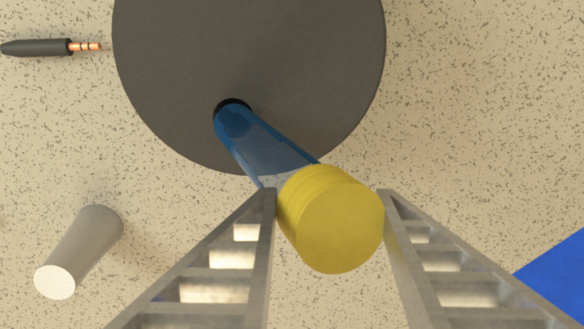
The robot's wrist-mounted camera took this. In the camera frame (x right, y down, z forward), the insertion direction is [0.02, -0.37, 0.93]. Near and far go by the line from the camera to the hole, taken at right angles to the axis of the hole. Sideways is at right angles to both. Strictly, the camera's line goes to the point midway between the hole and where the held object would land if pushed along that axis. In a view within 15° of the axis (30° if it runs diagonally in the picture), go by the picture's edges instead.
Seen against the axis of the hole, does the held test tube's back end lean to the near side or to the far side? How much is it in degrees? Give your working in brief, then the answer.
Leading end at x=233, y=123
50 mm back along its center line: x=278, y=167
If it were straight, that would be at x=206, y=186
The difference has a component of 40.9 px to the near side
At about 3.84 px/mm, that's 40.9 / 3.84 = 10.7 mm
Its back end leans asin(10.7 / 50) = 12° that way, so its leading end points to the far side
=> Near side, 12°
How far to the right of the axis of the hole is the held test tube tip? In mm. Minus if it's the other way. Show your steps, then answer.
Leading end at x=233, y=123, hole at x=233, y=118
Gap along the axis ≈ 5.0 mm
Pushed straight in, it lands at x=235, y=119
Its miss has a component of 2.2 px right
Scale that way ≈ 2.91 px/mm
Offset = 2.2 / 2.91 = 0.8 mm
=> 0.8
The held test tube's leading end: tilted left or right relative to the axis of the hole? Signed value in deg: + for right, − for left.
-16
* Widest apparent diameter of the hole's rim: 42 px
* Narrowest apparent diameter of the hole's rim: 39 px
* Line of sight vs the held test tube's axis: 17°
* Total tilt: 20°
